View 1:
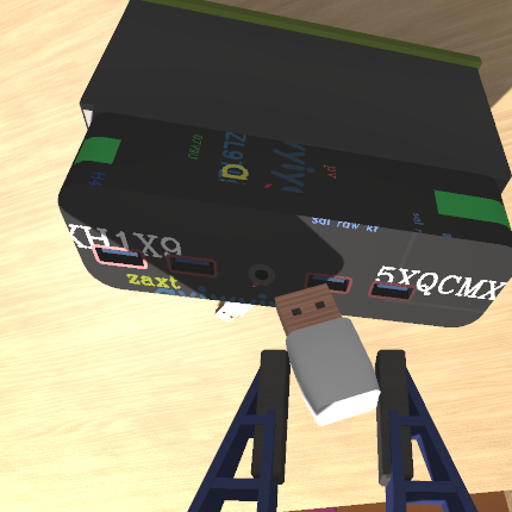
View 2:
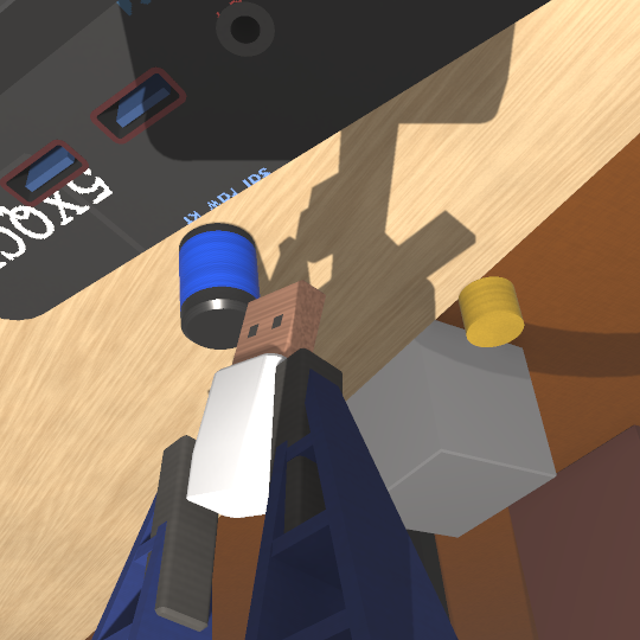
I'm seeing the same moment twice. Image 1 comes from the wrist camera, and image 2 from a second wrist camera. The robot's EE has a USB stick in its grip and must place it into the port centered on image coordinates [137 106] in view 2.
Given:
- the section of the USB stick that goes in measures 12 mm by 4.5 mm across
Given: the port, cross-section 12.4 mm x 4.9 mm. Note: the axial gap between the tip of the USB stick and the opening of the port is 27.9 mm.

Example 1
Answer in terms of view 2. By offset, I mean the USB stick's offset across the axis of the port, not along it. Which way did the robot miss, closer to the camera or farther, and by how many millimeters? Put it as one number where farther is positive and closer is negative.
+8.4 mm

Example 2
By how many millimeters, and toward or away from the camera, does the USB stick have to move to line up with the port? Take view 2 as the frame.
8.4 mm toward the camera.

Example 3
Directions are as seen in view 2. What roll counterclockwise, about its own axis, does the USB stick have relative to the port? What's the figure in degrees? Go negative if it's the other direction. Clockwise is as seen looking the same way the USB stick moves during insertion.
11

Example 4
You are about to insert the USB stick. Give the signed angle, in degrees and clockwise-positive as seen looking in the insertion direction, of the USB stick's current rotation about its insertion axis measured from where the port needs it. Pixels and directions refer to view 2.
-11°

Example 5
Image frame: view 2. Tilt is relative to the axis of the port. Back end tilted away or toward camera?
away

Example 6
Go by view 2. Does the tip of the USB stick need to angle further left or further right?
Further left
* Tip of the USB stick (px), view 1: (301, 297)
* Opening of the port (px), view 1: (328, 283)
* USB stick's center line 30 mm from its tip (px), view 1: (347, 408)
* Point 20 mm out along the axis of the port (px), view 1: (328, 335)
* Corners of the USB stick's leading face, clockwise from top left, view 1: (274, 296), (326, 282), (326, 297), (276, 311)
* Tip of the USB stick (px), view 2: (286, 297)
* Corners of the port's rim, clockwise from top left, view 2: (95, 117), (157, 71), (181, 96), (119, 139)
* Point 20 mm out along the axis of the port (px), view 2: (124, 197)
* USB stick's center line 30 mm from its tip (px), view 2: (235, 503)
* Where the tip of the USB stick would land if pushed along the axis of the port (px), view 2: (284, 168)
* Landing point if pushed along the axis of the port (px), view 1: (304, 214)
